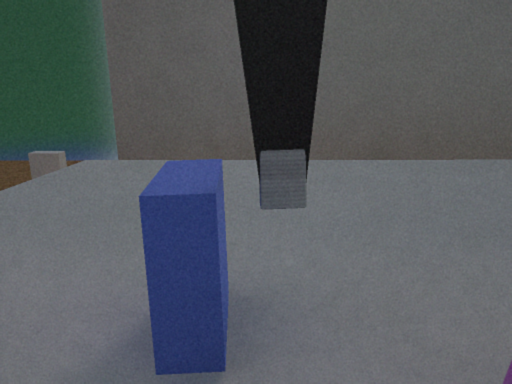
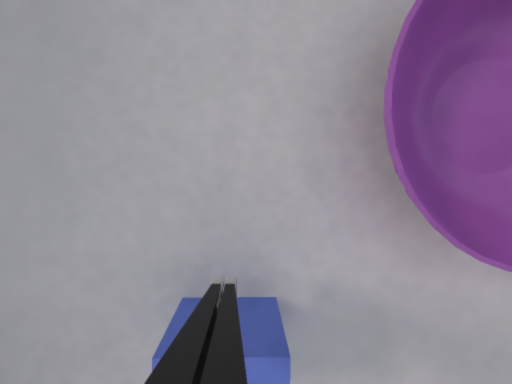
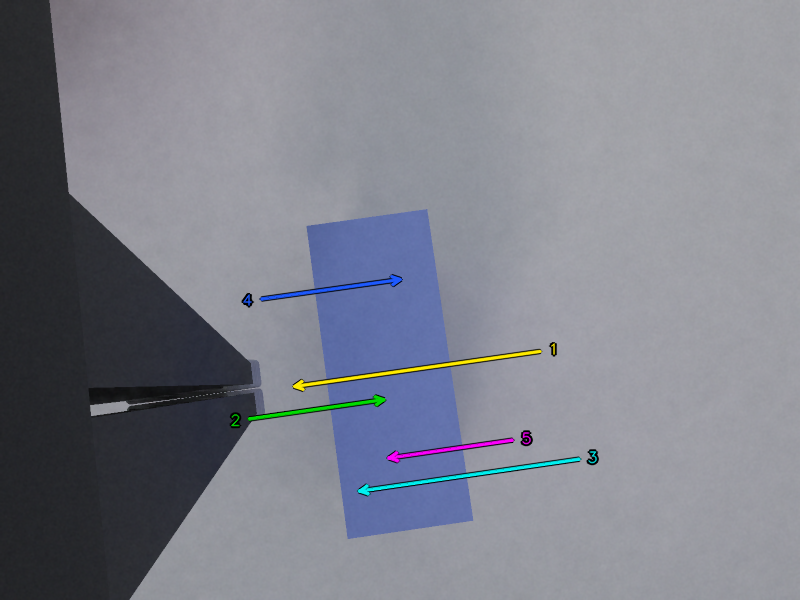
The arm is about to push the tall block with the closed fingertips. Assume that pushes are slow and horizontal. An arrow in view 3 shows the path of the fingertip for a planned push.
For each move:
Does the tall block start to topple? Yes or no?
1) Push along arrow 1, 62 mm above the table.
Yes
